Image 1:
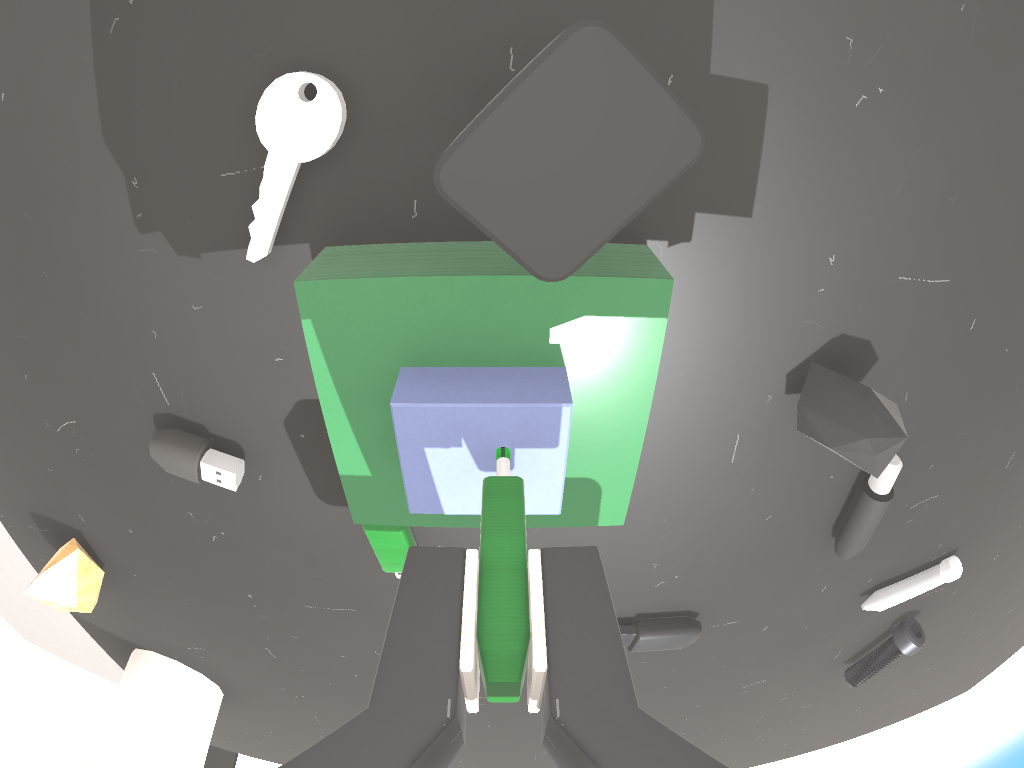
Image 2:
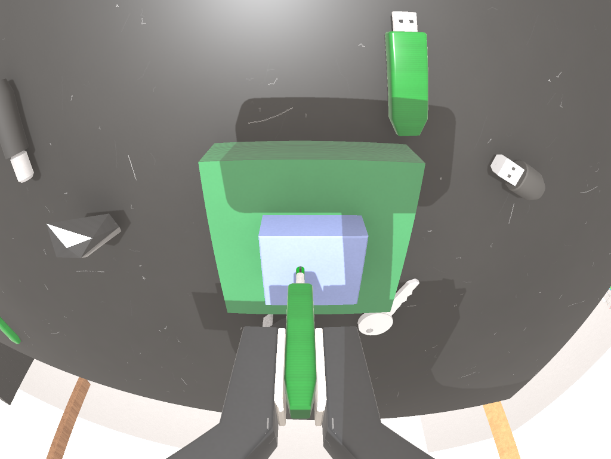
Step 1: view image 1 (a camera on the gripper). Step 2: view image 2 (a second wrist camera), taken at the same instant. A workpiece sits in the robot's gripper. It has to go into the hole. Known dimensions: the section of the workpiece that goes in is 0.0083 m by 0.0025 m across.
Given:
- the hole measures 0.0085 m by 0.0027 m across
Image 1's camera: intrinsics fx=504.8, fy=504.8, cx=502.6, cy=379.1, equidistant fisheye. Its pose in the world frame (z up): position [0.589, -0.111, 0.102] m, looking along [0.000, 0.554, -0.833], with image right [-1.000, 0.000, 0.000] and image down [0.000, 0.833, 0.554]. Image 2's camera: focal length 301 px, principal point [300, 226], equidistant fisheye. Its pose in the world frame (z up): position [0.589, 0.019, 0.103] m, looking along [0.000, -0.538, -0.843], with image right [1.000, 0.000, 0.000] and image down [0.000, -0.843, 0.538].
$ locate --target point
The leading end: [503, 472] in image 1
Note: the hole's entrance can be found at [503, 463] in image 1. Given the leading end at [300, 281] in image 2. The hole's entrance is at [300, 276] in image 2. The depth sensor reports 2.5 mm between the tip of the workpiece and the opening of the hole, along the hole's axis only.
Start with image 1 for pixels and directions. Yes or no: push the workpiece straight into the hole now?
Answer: Yes. It's lined up and straight, so push it straight in.
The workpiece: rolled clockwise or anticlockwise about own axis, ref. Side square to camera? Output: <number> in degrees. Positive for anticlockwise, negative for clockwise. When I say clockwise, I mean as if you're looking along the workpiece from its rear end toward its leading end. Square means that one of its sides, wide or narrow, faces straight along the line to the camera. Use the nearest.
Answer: 0
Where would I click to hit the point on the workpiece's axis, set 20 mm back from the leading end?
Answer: [503, 559]
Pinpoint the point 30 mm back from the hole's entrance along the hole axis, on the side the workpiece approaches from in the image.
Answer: [503, 599]
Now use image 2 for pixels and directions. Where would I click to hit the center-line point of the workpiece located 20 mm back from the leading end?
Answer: [300, 333]
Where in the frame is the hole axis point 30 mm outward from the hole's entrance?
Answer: [300, 356]
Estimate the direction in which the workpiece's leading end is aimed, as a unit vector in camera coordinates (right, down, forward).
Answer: [0.00, -0.54, 0.84]
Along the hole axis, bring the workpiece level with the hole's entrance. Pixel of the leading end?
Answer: [300, 276]
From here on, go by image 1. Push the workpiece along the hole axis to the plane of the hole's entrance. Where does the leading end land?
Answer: [503, 463]
